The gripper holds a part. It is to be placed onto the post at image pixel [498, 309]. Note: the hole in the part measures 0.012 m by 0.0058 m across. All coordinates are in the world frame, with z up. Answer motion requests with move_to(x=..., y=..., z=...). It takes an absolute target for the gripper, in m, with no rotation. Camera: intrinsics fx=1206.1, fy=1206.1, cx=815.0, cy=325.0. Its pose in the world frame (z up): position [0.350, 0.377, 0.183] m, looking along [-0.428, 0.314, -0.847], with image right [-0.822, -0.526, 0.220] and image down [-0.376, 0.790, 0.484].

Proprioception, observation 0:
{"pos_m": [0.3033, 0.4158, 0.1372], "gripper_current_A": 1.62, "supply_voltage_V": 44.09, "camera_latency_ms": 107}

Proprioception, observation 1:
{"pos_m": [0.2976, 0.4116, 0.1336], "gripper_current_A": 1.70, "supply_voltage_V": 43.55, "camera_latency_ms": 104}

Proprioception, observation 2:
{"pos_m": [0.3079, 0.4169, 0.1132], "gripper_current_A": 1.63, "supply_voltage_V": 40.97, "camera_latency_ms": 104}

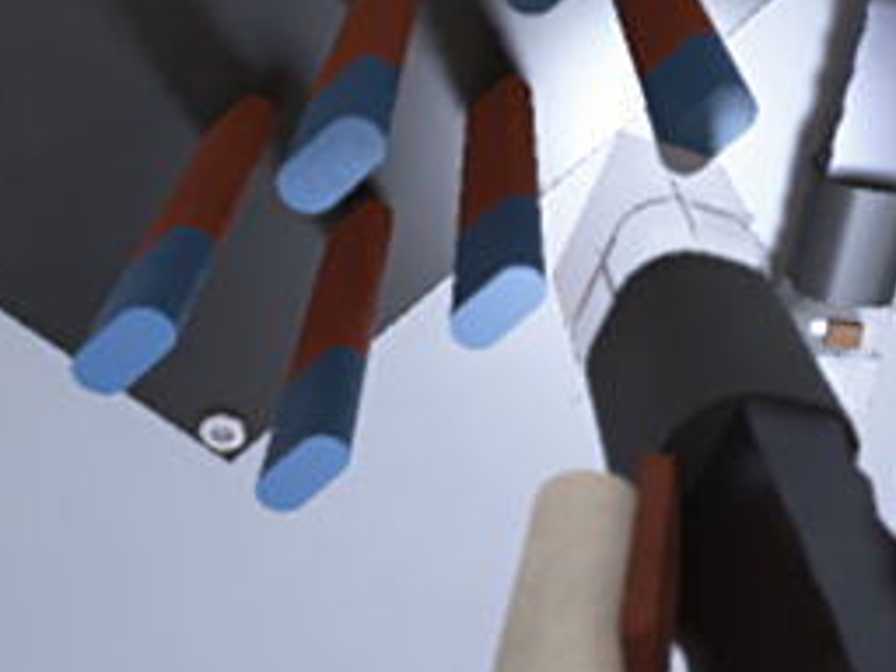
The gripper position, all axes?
[0.3079, 0.4169, 0.1132]
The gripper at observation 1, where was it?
[0.2976, 0.4116, 0.1336]
